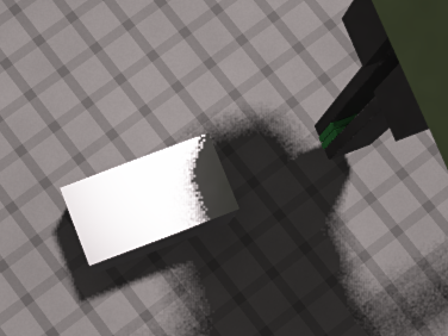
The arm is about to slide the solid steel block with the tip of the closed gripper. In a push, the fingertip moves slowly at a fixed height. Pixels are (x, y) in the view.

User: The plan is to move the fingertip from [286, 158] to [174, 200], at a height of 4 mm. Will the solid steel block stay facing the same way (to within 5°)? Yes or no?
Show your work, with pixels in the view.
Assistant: In the view, it goes mostly left.
The center of mass is at [149, 206]. Projected to the push's height, it's at [148, 211].
The push's line passes through the center of mass.
Pushing left, through the center of mass, slides it with almost no turn.
Answer: Yes
